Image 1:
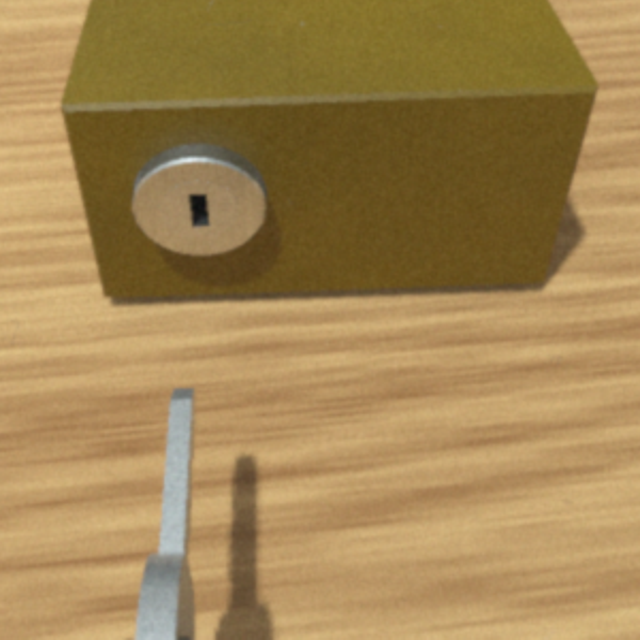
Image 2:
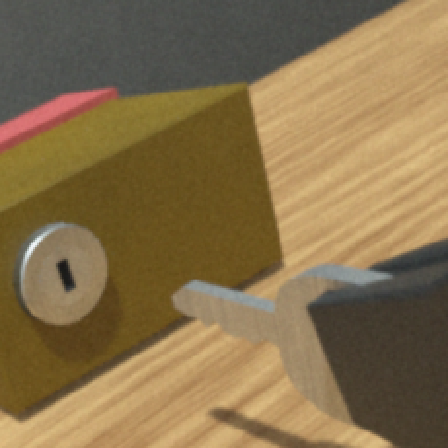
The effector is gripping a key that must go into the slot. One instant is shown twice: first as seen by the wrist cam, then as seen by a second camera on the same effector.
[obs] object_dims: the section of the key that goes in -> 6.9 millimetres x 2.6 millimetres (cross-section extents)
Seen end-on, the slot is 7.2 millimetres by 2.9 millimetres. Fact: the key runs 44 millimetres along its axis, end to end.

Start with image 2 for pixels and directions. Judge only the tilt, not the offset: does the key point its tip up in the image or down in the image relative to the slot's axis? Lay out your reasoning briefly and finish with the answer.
Tip at (179,298)
20 mm back along its center line: (278,327)
If it were straight, that would be at (278,320)
The difference has a component of 7.4 px down in the image
At about 6.92 px/mm, that's 7.4 / 6.92 = 1.1 mm
Its back end leans asin(1.1 / 20) = 3° that way, so its tip points up in the image
Final answer: Up

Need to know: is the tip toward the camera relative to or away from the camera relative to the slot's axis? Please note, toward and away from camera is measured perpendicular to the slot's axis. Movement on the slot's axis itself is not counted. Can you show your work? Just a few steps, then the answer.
Image 2: tip at (179,298), slot at (66,275)
Image 1: tip at (184,392), slot at (199,210)
Let g be the gap along the axis, d the offset away from image 2's camera, and s the offset downward in image 2
s ≈ -0.5 mm
In image 2 it looks 19.1 mm out along the axis: 0.58 g + 0.81 d = 19.1
In image 1 it looks -0.6 mm across the axis (right is positive): 0.87 d - 0.5 s = -0.6
Solving: g = 34.3 mm, d = -1.0 mm
Final answer: Toward

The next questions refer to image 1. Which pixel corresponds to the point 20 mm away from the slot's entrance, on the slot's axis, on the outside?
(193,308)

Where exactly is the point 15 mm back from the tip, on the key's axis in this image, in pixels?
(177,511)

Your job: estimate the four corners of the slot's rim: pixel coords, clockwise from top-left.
(188,194), (206,193), (209,226), (192,226)

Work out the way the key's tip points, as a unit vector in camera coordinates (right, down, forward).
[-0.01, -0.67, 0.75]

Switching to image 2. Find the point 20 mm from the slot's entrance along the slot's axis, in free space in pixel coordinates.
(128,289)

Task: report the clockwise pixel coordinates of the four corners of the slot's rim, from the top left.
(55,263), (67,257), (76,287), (65,293)

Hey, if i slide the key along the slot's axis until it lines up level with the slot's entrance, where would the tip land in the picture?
(63,272)

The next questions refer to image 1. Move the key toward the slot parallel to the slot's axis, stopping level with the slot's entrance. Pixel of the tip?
(195,206)

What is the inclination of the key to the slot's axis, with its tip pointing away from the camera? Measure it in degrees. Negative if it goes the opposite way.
-3

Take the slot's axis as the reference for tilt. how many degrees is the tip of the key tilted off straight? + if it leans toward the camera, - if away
+3°
